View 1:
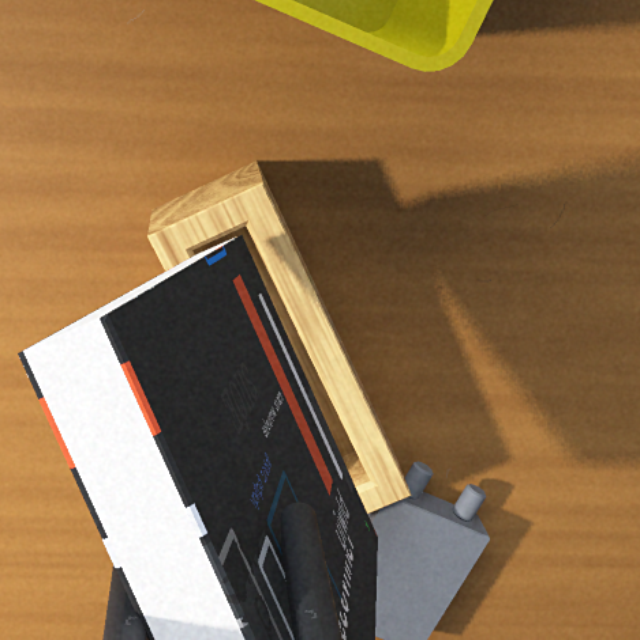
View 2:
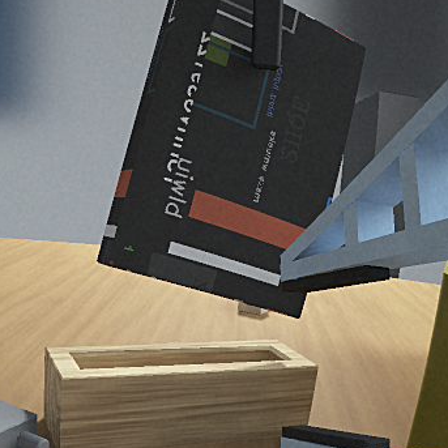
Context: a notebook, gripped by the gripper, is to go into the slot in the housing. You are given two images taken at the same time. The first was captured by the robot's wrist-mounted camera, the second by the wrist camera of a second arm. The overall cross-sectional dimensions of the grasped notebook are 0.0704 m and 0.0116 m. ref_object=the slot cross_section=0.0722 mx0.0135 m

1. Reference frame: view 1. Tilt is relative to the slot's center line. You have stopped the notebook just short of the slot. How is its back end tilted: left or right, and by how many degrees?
Left, 9°
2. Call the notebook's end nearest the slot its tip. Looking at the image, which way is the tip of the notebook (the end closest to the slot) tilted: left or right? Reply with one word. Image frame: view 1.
right
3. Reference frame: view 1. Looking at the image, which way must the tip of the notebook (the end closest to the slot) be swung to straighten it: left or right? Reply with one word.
left
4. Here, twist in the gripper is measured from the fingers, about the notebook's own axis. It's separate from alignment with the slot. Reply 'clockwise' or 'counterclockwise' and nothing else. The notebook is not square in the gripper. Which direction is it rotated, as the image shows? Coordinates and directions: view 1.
counterclockwise
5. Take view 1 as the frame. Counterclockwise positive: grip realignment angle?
-23°
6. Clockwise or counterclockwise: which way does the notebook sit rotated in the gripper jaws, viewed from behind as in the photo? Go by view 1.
Counterclockwise
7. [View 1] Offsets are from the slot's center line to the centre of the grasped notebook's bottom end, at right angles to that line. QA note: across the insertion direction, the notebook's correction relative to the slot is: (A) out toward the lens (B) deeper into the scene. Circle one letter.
B
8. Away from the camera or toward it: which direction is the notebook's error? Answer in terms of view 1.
Toward the camera.
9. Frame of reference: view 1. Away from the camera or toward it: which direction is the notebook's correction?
Away from the camera.
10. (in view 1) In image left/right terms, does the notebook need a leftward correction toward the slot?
No
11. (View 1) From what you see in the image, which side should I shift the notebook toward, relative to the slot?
The right
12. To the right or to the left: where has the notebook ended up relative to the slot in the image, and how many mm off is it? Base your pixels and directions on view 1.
To the left, 1.0 mm
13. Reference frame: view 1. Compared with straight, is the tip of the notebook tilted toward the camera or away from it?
The tip is tilted 12° away from the camera.
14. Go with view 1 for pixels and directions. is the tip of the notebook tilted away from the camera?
yes
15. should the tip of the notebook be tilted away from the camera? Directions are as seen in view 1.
no
